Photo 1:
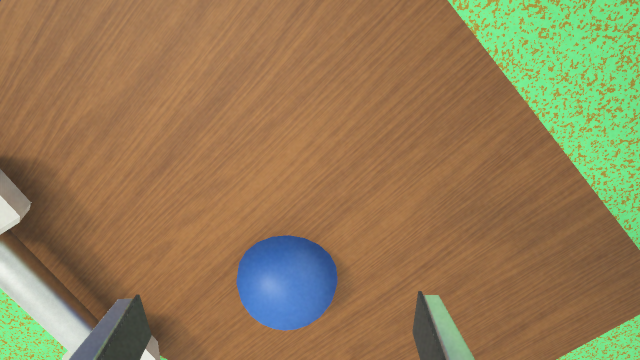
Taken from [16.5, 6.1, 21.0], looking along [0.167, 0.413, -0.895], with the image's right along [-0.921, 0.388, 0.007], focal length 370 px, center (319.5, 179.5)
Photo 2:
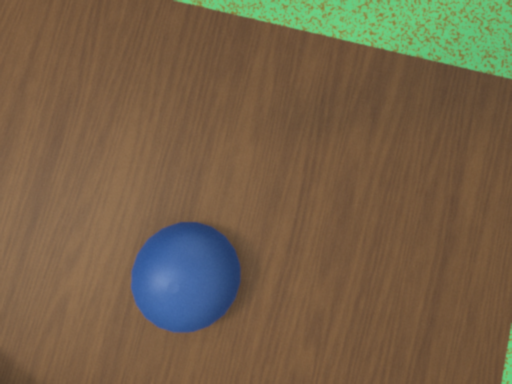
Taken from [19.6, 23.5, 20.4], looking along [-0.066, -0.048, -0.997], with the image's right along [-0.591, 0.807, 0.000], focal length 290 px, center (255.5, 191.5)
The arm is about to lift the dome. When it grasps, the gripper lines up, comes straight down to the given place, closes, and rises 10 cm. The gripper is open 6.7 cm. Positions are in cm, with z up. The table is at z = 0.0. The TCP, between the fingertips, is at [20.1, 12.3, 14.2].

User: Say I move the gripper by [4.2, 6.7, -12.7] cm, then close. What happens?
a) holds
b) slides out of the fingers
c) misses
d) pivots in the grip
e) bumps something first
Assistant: b

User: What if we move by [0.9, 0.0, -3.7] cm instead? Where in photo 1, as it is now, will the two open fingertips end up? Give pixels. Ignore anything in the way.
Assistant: [169, 238] and [364, 236]

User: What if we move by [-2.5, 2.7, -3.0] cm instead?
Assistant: [290, 281] and [487, 278]
